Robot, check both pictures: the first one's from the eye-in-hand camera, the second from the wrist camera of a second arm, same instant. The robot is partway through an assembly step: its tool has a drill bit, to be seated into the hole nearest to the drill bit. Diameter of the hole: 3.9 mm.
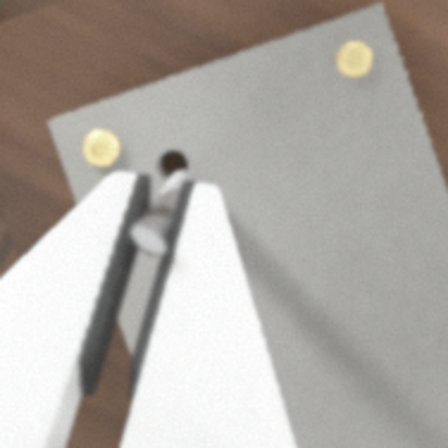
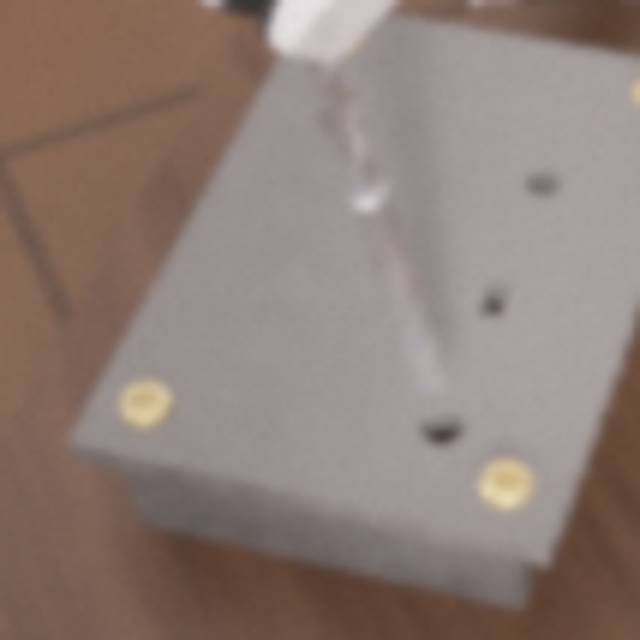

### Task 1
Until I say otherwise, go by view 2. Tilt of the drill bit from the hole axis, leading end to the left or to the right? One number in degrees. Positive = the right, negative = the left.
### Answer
9
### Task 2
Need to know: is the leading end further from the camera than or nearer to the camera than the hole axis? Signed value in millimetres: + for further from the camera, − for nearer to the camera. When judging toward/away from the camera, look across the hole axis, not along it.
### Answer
2.5
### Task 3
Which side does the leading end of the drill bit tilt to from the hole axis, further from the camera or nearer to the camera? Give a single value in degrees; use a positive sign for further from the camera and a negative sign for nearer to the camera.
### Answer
1
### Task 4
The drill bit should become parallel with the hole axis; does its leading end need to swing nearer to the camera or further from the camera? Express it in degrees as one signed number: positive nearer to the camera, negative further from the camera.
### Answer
1
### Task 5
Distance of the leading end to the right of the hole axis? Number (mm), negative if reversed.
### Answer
-0.3
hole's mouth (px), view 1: (172, 166)
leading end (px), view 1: (183, 184)
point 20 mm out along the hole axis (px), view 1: (141, 201)
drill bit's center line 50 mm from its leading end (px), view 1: (151, 235)
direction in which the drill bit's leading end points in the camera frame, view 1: [-0.11, 0.10, 0.99]
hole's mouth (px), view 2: (442, 426)
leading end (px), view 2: (434, 381)
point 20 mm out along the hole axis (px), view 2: (425, 265)
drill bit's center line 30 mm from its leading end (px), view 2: (344, 130)
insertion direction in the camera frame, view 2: [0.01, 0.54, 0.84]
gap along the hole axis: 3.3 mm
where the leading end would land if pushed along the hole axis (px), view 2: (437, 405)
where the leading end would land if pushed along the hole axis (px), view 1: (187, 179)
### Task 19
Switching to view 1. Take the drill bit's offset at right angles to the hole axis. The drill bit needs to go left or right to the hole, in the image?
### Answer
Left
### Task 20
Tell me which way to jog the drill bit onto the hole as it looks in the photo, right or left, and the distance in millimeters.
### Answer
Left, 1.9 millimeters
